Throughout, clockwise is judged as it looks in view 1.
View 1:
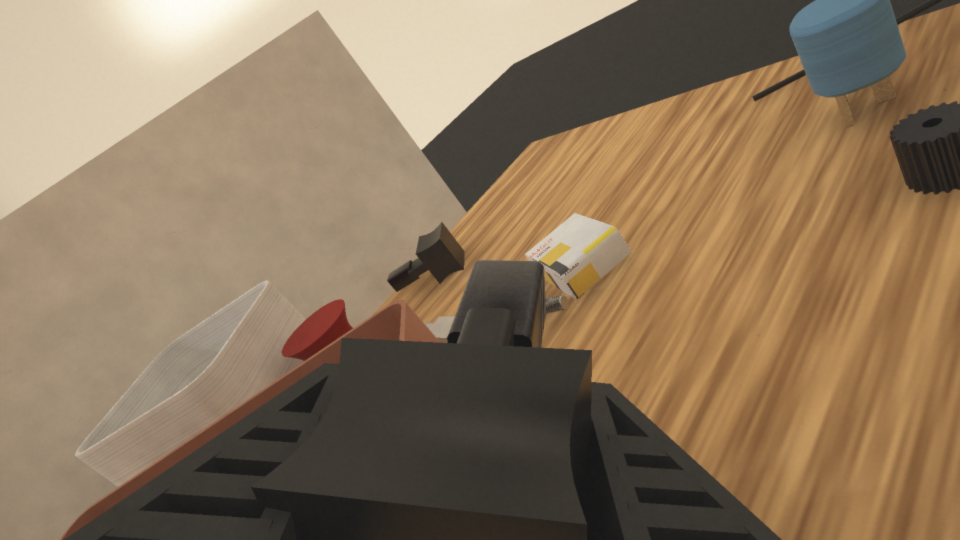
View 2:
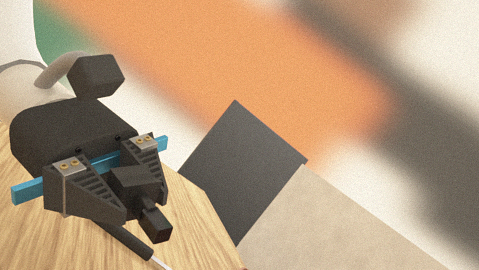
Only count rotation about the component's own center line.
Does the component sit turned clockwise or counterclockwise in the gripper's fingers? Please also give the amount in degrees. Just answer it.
counterclockwise, 9°
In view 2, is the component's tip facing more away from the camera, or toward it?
toward
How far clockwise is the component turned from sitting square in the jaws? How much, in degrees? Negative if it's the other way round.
-9
